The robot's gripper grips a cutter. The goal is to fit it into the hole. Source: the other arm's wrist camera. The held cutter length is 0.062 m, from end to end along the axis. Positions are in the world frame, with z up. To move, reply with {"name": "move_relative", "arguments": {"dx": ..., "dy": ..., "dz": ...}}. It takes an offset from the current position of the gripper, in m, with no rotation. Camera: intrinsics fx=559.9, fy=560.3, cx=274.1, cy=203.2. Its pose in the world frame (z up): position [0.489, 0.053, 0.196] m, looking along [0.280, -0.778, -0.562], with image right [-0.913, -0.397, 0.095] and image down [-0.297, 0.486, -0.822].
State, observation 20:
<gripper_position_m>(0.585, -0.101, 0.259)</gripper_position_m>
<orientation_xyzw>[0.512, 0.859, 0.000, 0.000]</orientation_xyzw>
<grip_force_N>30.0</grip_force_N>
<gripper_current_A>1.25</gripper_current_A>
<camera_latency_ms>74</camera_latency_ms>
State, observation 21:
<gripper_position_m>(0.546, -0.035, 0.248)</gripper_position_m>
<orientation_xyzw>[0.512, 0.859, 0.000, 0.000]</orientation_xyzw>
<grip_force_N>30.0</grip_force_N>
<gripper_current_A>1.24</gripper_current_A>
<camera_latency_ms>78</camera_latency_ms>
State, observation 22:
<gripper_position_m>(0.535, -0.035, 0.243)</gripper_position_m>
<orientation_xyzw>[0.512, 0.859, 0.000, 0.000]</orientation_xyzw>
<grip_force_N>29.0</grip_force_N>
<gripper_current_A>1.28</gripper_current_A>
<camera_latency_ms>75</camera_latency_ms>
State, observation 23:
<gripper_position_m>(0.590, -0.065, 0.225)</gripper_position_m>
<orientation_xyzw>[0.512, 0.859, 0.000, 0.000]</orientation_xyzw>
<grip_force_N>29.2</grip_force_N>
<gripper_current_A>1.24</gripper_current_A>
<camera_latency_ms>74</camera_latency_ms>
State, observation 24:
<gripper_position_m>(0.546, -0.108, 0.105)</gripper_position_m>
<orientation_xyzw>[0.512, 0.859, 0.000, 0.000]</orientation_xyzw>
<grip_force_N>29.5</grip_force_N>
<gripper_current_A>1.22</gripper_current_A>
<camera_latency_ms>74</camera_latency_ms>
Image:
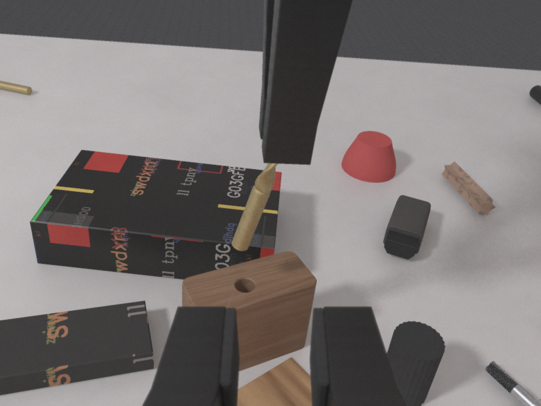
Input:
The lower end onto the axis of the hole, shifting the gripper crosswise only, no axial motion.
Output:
{"name": "move_relative", "arguments": {"dx": -0.003, "dy": -0.002, "dz": 0.000}}
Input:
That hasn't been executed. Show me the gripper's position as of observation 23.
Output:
(0.590, -0.065, 0.225)
